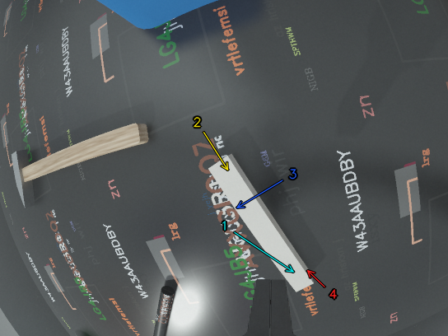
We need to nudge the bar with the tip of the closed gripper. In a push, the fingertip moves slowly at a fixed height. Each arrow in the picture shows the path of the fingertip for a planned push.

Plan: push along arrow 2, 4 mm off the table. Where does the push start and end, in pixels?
From [203, 132] to [227, 169]

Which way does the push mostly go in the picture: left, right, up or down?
down

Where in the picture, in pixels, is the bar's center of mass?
[265, 228]

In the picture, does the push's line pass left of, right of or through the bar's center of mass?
Through it

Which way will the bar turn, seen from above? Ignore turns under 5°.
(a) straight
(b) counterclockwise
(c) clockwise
a
